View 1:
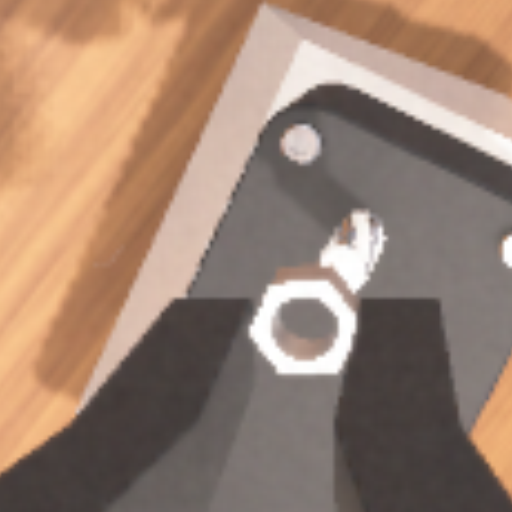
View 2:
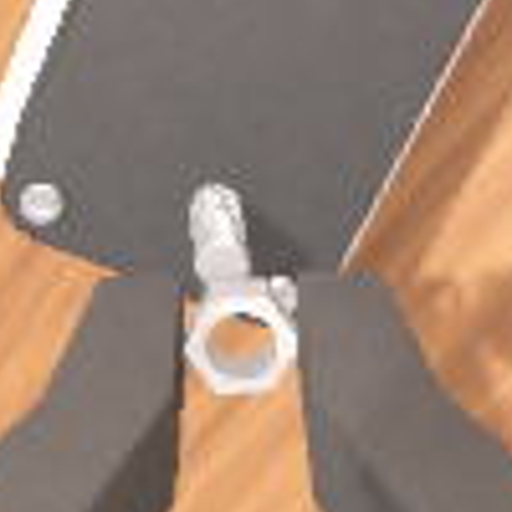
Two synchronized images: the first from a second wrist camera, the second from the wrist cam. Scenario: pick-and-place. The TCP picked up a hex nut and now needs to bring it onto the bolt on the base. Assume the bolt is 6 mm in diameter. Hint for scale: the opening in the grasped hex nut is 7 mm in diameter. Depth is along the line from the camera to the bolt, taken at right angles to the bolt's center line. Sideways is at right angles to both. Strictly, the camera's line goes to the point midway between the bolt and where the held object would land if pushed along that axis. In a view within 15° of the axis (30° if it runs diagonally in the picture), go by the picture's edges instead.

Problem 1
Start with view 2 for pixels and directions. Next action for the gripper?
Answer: Swing the hex nut's tail end 3 deg right and 5 deg farther from the camera, pivoting on its leading end. Shift the hex nut 1.1 mm left. Then guide it straight on.
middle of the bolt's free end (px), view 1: (341, 270)
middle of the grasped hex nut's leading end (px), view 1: (310, 308)
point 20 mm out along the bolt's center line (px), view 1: (310, 329)
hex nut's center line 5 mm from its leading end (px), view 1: (304, 328)
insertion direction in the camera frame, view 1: [0.06, -0.14, 0.99]
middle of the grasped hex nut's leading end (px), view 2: (241, 325)
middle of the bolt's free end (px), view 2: (222, 267)
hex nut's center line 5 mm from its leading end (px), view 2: (241, 346)
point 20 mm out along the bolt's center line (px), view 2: (233, 358)
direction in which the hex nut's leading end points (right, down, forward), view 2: [-0.02, -0.31, 0.95]
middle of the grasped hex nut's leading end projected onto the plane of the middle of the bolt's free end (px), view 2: (233, 266)
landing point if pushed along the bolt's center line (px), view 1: (332, 271)
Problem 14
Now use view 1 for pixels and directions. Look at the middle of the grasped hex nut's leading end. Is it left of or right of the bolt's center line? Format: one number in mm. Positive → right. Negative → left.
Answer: -1.0
